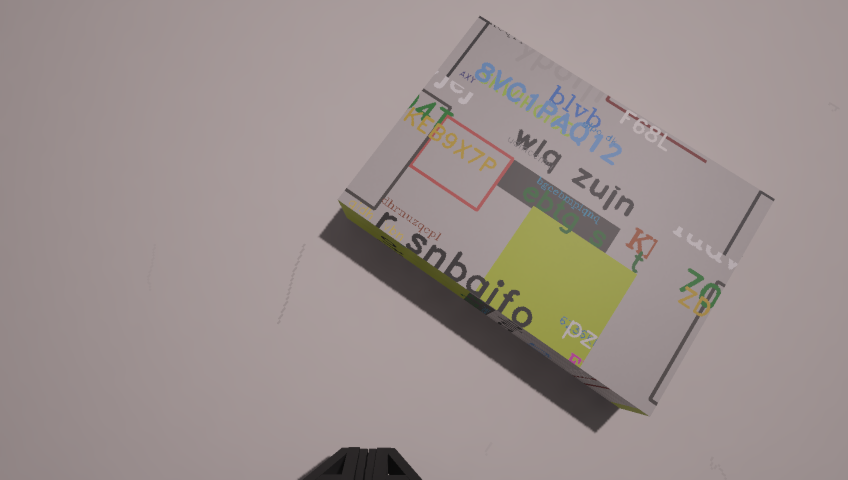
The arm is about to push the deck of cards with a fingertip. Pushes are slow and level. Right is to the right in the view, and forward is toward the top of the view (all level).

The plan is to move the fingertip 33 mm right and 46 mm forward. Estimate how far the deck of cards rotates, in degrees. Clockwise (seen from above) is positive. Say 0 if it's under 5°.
0
